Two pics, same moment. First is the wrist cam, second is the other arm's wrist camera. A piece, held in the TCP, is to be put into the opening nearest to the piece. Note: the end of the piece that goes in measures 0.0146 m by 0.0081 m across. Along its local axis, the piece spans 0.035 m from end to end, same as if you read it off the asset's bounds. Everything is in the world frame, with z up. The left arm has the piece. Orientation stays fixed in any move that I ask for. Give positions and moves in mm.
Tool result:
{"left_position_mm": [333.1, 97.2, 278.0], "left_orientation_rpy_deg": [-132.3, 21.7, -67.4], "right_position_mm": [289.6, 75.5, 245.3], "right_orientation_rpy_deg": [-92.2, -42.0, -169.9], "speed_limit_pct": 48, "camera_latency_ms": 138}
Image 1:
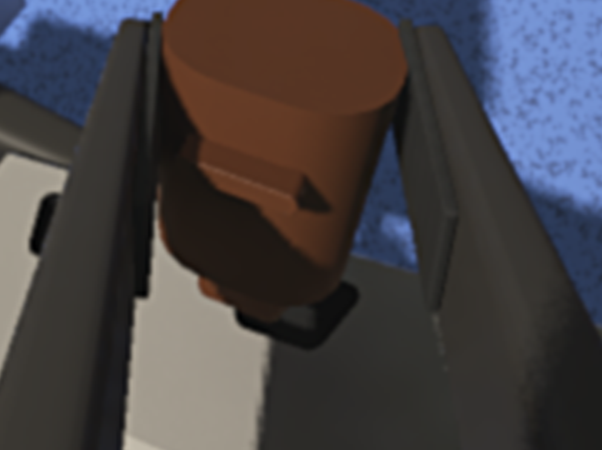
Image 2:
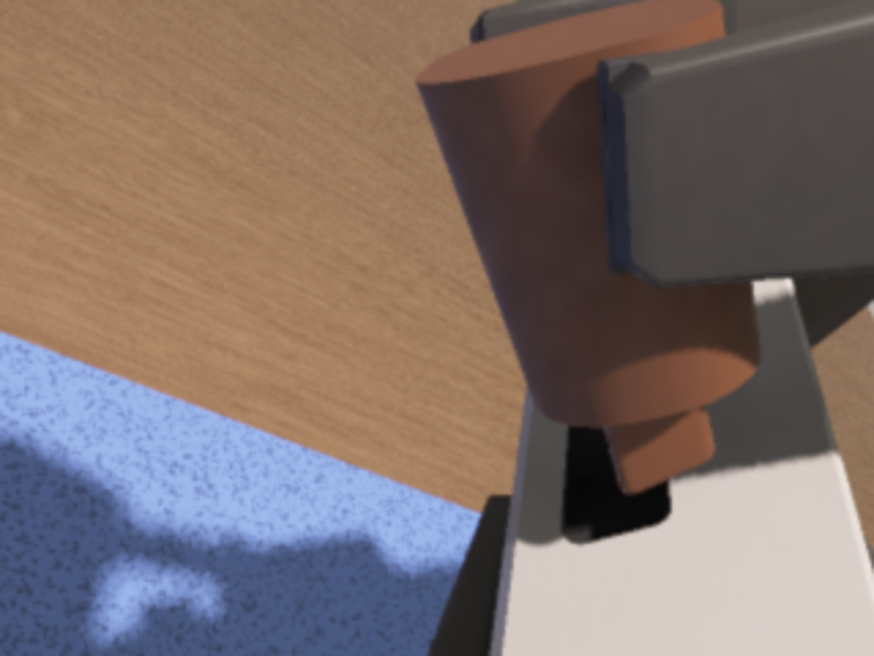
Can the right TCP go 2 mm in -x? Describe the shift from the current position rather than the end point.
[-2.0, 0.0, 0.0]
